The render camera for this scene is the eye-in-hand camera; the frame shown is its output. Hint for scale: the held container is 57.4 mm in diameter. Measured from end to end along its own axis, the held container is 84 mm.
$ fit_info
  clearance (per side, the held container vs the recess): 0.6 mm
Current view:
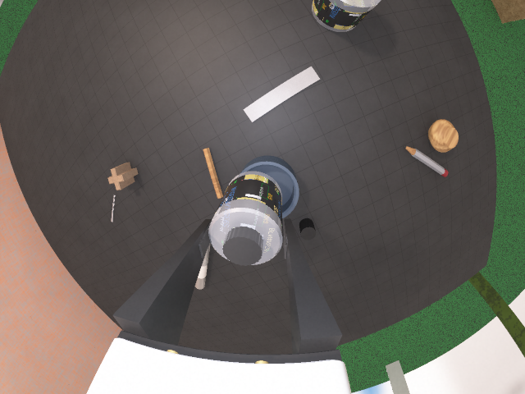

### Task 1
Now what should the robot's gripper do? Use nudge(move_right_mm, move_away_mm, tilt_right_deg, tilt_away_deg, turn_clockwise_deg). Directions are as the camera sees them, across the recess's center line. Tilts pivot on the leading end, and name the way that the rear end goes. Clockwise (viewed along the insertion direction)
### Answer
nudge(12.0, -3.8, -1, -6, 0)
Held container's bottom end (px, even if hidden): [254, 196]
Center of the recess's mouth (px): [266, 193]
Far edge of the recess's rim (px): [260, 217]
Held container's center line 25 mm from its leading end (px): [251, 208]
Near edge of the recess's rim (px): [272, 167]
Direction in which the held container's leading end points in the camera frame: [0.05, -0.46, 0.89]
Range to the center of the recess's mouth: 22.4 cm
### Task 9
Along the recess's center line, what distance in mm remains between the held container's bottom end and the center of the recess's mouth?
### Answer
Can't tell exactly from this far: probably 0 to 13 mm. A closer look would help.
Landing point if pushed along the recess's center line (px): [254, 194]
